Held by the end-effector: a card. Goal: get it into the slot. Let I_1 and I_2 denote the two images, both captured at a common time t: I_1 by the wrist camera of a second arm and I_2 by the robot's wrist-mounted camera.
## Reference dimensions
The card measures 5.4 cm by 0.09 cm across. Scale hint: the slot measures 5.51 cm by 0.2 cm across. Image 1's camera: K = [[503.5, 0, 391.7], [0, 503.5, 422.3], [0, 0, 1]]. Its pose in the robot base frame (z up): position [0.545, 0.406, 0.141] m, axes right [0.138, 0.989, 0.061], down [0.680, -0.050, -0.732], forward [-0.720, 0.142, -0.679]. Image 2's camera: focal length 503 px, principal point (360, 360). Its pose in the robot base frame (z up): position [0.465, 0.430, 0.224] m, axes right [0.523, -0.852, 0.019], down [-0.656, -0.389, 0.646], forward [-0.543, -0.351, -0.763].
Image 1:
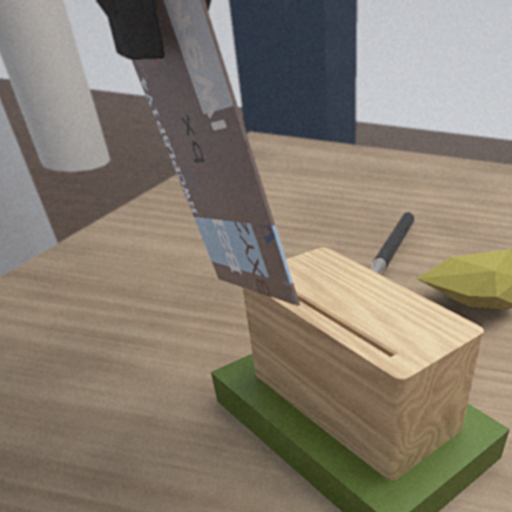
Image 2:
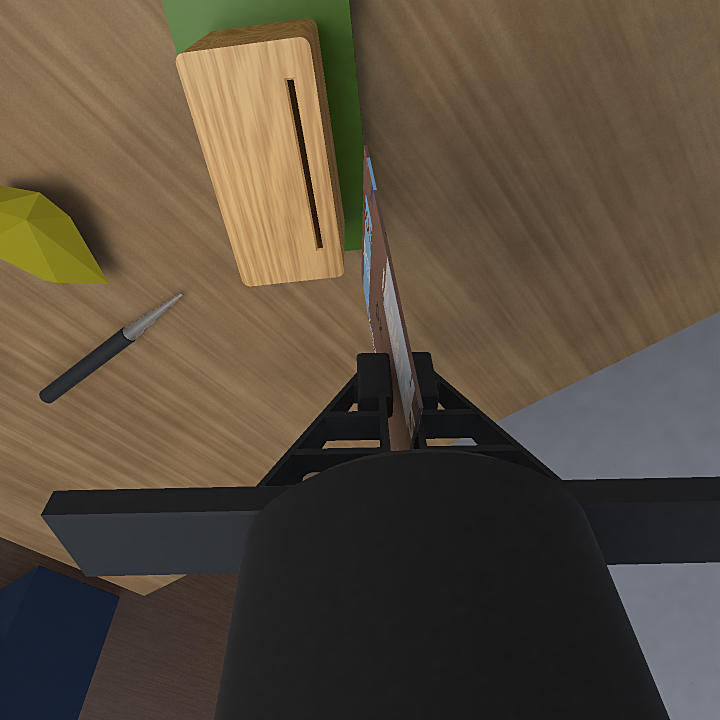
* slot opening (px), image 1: (330, 315)
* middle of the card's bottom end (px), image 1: (254, 290)
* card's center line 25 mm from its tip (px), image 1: (222, 202)
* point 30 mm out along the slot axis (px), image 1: (327, 219)
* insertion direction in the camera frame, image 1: [-0.06, 0.73, 0.68]
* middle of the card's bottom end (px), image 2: (363, 218)
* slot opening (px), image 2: (306, 173)
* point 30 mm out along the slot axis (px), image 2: (300, 212)
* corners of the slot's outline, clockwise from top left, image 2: (287, 82), (293, 81), (322, 247), (317, 248)
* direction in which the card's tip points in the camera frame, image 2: [-0.12, -0.83, 0.55]
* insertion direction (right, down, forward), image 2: [-0.02, -0.65, 0.76]
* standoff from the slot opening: 8.6 mm
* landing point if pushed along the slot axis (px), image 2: (363, 207)
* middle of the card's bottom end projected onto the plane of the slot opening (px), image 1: (257, 316)
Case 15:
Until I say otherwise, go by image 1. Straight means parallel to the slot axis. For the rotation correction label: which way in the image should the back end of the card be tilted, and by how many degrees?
Right, 13°
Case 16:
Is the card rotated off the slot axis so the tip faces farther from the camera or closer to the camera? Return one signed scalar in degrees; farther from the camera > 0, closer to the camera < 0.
-11
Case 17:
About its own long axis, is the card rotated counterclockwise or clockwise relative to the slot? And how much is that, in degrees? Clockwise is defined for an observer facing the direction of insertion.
6° clockwise
